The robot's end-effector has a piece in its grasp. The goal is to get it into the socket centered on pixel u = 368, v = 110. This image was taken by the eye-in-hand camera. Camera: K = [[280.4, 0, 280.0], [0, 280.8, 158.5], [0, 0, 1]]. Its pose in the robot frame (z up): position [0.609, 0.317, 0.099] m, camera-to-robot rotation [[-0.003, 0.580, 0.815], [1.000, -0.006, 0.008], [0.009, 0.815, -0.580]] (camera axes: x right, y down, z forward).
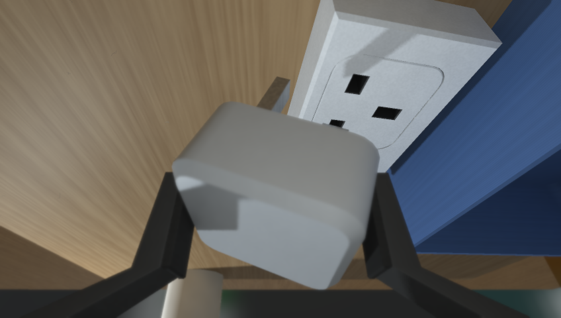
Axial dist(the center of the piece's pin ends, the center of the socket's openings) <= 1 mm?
No
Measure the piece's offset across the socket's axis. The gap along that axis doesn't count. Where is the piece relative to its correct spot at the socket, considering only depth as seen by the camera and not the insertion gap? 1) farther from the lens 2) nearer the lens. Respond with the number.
2
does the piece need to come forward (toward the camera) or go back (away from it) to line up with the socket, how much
back, 19 mm
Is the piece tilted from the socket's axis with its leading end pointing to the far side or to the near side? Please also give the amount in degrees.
12° to the far side
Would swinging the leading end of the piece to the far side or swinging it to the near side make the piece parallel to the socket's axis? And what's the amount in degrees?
12° to the near side
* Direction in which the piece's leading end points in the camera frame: [0.35, -0.71, 0.61]
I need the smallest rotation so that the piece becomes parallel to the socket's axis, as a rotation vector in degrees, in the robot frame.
[-21, 5, 0]
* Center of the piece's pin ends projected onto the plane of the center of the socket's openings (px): (307, 86)
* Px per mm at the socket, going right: 2.8
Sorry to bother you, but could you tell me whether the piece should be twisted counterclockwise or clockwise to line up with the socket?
Clockwise
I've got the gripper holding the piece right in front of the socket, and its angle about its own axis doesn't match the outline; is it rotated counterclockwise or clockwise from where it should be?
It's rotated 10° counterclockwise from where it should be.
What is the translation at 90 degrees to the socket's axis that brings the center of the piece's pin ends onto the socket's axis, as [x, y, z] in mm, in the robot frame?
[12.0, 24.2, 0.0]
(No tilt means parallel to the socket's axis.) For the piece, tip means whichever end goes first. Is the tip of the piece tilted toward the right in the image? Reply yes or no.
yes
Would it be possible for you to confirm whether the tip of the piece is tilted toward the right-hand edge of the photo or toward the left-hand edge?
It is tilted toward the right-hand edge.
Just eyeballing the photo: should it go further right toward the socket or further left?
It should go further right.
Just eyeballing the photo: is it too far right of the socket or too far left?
It's too far left.
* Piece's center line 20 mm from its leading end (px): (290, 171)
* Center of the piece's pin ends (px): (311, 123)
